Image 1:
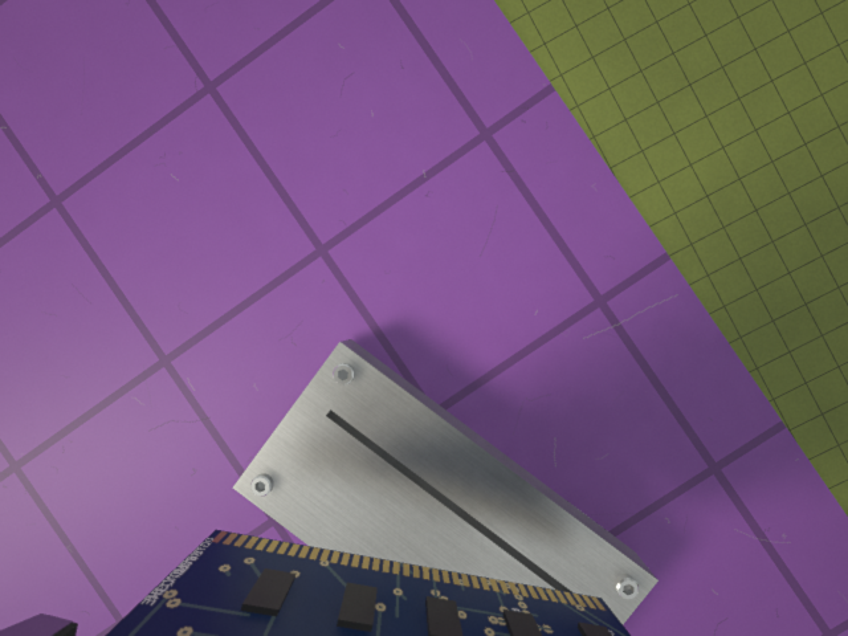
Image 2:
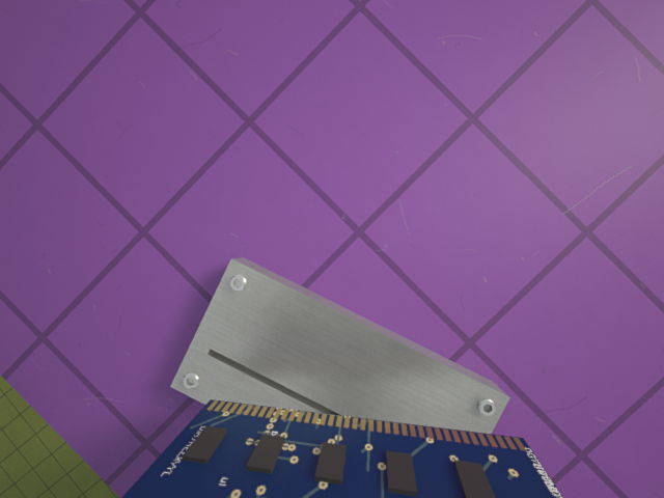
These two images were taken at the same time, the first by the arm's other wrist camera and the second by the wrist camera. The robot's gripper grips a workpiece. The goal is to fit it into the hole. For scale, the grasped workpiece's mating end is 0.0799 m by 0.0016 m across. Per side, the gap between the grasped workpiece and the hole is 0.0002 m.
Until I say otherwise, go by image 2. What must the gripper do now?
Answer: Tilt the workpiece's back end 5 deg right and 7 deg closer to the camera, pivoting on its leading end. Twist it 24 deg clockwise, as seen from its back end. Shift the workpiece 8.8 mm left and 6.2 mm farther from the camera. Then guide it straight in.
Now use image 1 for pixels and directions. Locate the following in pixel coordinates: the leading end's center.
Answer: (415, 568)
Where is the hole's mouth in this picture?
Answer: (461, 513)
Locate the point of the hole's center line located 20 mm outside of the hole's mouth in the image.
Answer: (467, 577)
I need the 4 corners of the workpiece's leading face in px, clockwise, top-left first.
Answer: (225, 530), (593, 595), (591, 603), (223, 538)
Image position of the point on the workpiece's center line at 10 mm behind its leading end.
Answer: (417, 605)
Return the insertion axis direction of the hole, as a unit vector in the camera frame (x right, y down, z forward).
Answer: [0.03, -0.02, 1.00]
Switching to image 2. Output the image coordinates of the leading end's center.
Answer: (355, 419)
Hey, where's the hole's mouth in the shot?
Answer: (324, 410)
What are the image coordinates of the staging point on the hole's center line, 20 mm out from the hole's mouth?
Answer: (316, 462)
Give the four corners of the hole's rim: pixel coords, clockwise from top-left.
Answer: (214, 350), (439, 465), (436, 470), (211, 356)
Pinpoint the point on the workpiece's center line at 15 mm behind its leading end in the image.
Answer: (349, 474)
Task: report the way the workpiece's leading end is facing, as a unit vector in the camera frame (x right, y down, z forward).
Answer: [0.13, -0.13, 0.98]
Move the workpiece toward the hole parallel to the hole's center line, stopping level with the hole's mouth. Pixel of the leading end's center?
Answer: (354, 392)
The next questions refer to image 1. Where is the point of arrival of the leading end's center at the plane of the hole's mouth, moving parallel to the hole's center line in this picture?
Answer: (419, 528)
